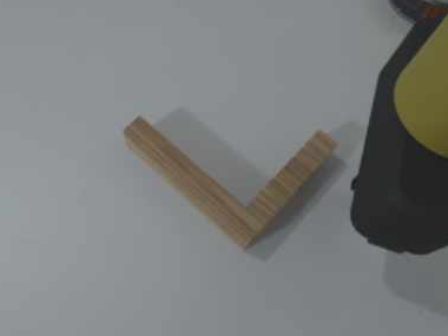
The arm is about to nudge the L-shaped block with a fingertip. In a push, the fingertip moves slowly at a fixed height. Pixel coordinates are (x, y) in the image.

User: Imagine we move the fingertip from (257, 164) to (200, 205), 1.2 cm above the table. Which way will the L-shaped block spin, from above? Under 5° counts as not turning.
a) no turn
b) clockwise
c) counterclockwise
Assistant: a
